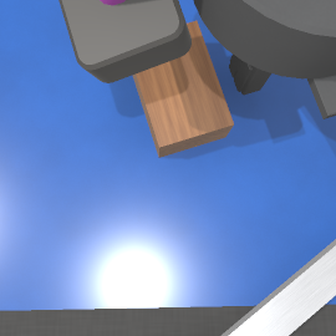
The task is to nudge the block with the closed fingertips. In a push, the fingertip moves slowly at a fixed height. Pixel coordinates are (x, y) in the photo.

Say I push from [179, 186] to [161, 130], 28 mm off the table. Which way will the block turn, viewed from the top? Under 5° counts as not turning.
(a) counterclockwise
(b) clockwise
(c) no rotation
b
